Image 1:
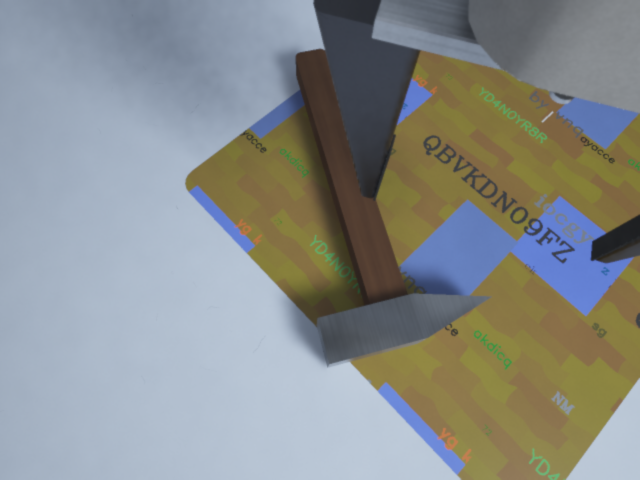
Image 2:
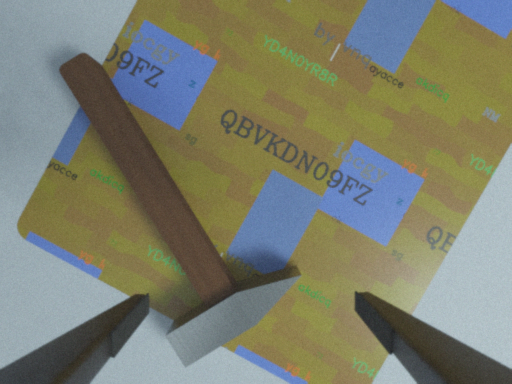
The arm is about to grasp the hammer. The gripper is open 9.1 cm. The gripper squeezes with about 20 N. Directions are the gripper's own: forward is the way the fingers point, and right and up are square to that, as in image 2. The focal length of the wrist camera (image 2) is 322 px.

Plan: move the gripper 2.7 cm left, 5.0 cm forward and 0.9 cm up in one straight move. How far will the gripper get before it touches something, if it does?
All the way

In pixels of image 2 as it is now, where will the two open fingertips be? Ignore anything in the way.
(129, 256) and (282, 255)

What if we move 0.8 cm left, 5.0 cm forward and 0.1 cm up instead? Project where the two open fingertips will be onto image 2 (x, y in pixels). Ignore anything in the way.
(161, 269) and (314, 267)

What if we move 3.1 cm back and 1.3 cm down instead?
(121, 374) and (382, 370)

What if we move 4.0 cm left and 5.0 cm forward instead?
(108, 271) and (260, 270)

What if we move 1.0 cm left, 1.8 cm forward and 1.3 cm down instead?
(141, 314) and (323, 312)
